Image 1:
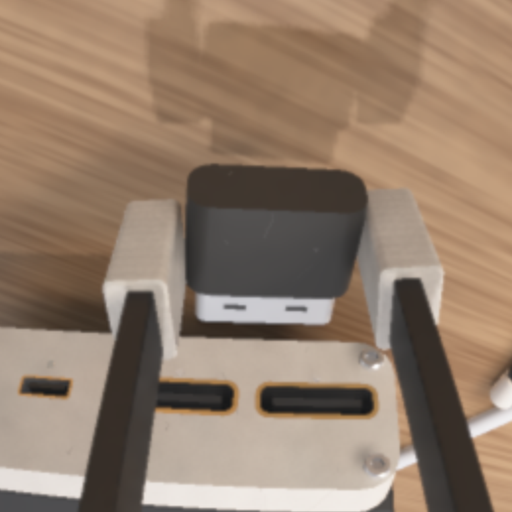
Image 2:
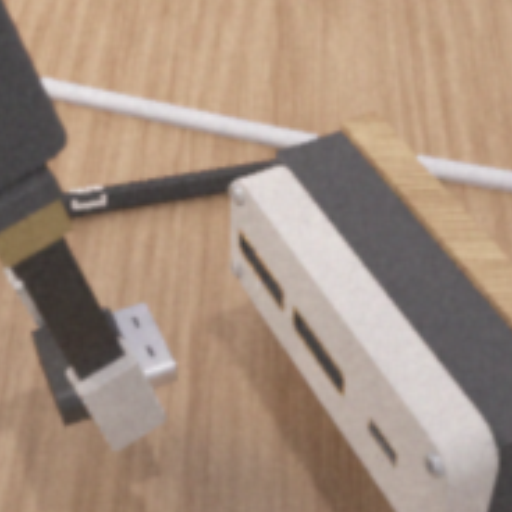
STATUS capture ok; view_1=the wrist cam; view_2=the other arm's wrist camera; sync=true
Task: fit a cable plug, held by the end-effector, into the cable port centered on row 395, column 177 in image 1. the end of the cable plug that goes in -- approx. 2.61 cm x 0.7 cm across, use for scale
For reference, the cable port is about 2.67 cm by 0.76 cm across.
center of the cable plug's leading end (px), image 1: (263, 309)
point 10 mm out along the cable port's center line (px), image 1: (173, 372)
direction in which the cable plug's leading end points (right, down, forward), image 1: [-0.07, 0.72, 0.69]
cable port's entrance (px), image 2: (317, 350)
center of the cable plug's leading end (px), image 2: (160, 340)
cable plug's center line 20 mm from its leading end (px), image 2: (87, 364)
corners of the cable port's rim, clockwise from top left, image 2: (294, 307), (344, 376), (342, 395), (293, 326)
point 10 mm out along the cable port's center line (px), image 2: (283, 363)
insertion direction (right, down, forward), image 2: [0.88, -0.31, 0.36]
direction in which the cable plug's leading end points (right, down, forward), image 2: [0.92, -0.29, 0.27]
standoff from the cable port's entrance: 35.5 mm
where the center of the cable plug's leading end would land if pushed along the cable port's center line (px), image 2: (281, 297)
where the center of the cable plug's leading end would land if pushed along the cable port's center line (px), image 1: (263, 402)
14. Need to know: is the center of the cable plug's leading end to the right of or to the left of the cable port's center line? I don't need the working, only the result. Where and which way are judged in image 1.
right
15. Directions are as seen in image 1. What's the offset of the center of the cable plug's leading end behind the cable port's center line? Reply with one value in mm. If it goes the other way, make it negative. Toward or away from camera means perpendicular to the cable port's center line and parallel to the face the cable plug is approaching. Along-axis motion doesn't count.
-4.1
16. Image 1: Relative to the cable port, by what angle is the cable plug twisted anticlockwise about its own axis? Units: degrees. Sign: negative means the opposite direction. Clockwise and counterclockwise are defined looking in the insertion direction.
3.8
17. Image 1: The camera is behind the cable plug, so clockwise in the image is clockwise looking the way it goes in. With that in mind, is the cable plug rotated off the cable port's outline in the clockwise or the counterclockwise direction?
It's rotated off in the counterclockwise direction.
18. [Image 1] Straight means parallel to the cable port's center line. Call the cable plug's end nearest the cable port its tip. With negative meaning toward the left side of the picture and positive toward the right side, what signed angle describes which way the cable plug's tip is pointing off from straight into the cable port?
-5.0°
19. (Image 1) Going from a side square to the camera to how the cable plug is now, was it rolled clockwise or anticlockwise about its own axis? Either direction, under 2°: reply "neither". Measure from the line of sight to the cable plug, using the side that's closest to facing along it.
anticlockwise
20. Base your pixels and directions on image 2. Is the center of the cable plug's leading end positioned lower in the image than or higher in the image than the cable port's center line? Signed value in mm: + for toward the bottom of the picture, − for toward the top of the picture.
-16.7
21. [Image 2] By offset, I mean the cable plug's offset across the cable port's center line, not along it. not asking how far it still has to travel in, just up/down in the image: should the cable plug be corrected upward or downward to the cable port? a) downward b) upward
a
